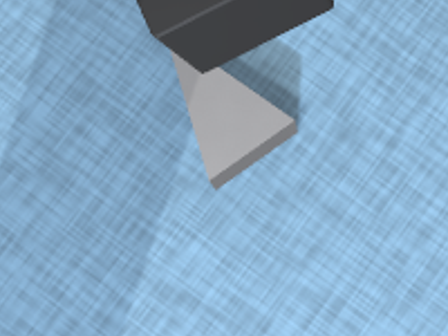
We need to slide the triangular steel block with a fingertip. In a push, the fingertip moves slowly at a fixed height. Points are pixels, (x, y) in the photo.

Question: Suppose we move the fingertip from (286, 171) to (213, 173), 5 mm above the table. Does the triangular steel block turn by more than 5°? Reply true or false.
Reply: true
